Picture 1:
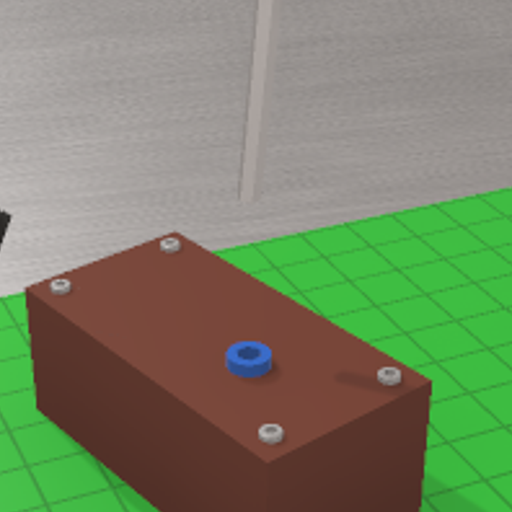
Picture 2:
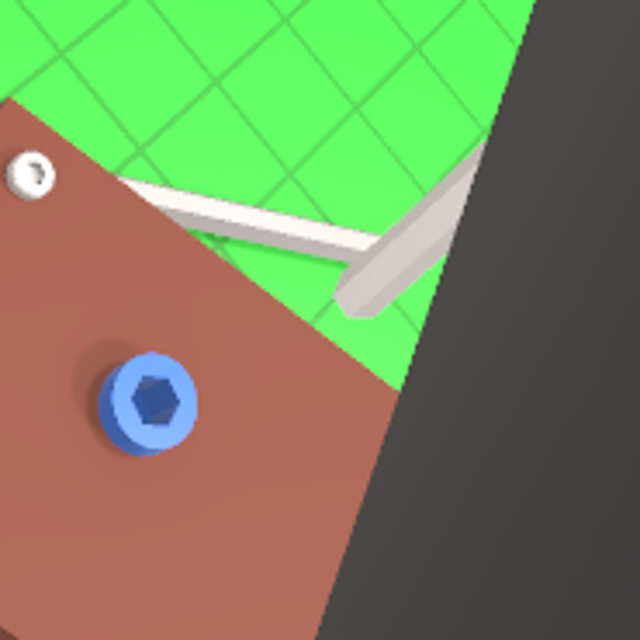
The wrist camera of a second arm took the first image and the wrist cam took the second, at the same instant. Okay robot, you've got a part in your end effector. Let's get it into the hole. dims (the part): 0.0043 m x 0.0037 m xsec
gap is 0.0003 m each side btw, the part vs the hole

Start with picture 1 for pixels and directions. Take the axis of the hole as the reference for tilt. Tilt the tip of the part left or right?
Right
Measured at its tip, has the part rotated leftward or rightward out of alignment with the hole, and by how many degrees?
Leftward, 5°
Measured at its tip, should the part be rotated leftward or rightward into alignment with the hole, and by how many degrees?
Rightward, 5°
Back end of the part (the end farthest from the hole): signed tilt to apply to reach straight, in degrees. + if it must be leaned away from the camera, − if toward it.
8°
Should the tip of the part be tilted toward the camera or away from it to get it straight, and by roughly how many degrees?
Toward the camera, 8°
